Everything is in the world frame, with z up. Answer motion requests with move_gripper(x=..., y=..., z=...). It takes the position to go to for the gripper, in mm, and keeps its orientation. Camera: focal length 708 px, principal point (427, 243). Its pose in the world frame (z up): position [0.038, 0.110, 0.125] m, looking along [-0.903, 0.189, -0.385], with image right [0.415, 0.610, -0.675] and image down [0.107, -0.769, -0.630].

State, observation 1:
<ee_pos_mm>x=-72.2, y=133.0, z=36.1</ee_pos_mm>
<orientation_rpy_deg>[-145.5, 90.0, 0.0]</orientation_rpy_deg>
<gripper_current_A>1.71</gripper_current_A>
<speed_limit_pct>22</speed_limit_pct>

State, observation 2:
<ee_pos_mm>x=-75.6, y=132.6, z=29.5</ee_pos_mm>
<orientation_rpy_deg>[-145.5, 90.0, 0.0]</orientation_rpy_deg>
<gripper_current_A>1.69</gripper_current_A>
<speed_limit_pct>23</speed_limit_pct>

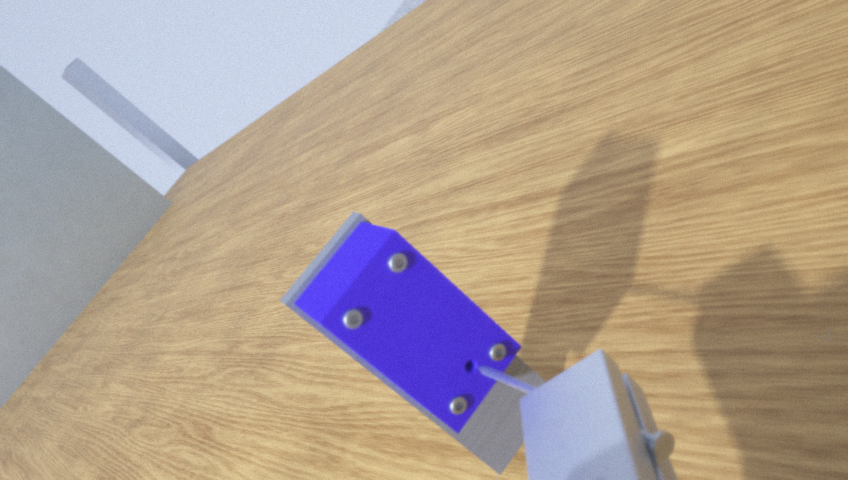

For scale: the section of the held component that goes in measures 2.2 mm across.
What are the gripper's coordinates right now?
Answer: x=-75.6, y=132.6, z=29.5

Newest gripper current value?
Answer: 1.69 A
